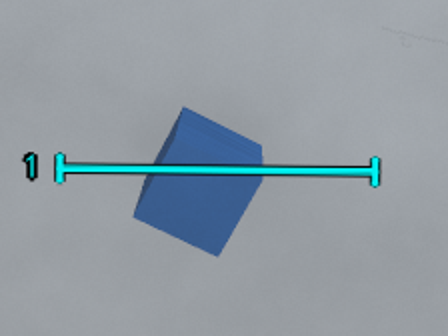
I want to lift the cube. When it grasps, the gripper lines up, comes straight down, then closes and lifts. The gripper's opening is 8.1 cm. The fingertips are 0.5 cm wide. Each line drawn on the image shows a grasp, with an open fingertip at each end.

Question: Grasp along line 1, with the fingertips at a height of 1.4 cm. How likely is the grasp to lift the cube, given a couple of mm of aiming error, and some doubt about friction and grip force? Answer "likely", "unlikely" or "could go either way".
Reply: likely
